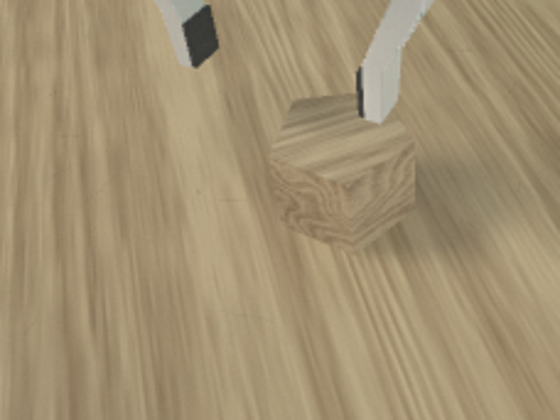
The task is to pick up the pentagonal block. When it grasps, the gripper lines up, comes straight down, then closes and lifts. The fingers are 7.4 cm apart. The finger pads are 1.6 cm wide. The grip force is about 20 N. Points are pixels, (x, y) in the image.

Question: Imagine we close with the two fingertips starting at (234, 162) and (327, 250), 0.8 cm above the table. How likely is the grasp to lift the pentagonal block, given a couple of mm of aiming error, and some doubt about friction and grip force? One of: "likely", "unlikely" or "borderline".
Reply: unlikely
